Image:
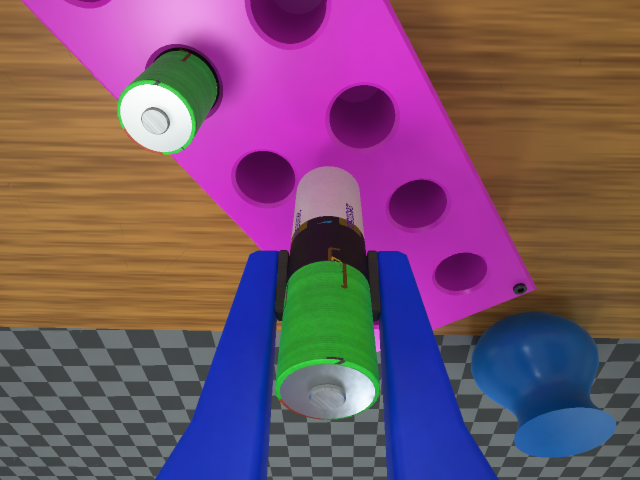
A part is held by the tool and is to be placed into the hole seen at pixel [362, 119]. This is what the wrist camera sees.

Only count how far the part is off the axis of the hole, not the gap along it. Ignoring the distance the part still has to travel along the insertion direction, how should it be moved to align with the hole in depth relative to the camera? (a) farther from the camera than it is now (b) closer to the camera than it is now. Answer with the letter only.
b

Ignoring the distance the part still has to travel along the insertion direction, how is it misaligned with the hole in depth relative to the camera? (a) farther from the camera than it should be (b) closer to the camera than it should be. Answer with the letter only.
a

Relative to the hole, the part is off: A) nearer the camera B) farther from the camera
B

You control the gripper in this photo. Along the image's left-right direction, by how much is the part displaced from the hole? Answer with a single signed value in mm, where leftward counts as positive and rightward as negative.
+11 mm
